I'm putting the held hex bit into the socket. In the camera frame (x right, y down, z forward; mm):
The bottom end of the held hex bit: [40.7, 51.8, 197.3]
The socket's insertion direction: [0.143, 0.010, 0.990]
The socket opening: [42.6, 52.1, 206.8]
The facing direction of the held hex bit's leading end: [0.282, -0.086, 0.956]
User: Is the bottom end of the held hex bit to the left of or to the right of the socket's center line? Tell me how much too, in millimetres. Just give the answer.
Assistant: left, 0.5 mm

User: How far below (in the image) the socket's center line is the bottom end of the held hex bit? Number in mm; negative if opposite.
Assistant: -0.1

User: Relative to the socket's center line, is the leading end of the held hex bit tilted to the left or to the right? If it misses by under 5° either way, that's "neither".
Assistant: right

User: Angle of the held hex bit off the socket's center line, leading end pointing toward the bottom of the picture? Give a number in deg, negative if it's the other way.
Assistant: -5
